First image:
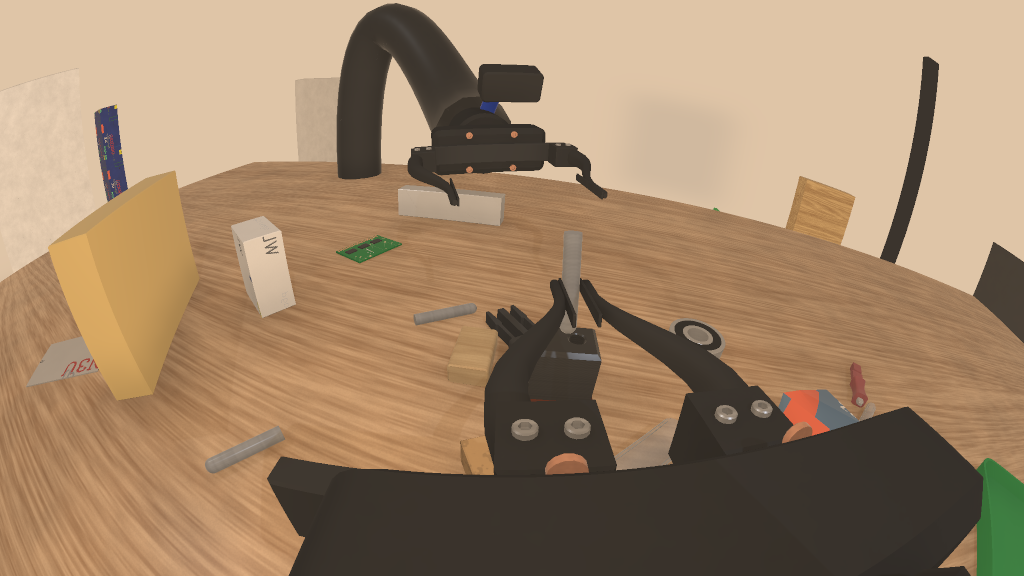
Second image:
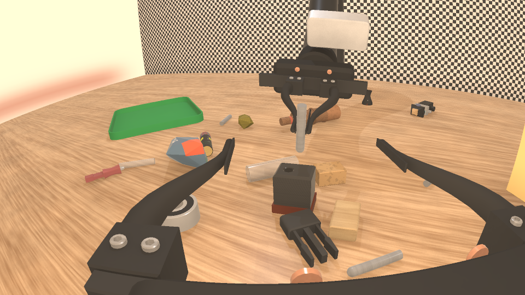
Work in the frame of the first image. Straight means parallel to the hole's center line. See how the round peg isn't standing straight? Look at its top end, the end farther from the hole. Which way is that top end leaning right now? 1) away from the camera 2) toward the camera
1

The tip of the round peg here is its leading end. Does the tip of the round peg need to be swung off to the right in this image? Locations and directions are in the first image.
No.

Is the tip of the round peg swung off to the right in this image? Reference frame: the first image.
Yes.

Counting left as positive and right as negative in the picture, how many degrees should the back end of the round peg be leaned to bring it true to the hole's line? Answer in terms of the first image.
-6°

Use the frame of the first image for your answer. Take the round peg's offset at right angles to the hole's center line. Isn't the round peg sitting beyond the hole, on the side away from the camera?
No

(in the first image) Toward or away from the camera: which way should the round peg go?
Away from the camera

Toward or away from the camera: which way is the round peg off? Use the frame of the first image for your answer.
Toward the camera

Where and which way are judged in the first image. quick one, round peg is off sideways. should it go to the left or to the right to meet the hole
to the right

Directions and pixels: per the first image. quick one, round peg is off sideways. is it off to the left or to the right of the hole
to the left
